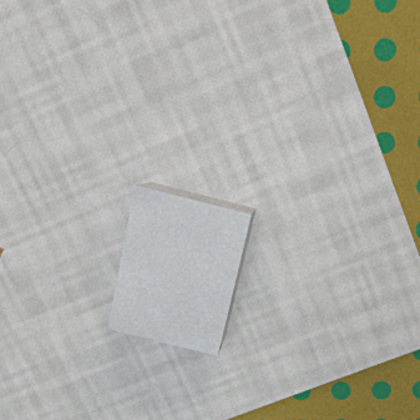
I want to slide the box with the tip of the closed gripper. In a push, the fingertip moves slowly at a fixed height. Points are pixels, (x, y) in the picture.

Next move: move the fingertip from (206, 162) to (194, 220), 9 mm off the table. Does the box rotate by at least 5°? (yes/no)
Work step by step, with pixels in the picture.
In the picture, it goes mostly down.
The center of mass is at (183, 267).
The push's line passes through the center of mass.
Pushing down, through the center of mass, slides it with almost no turn.
Answer: no
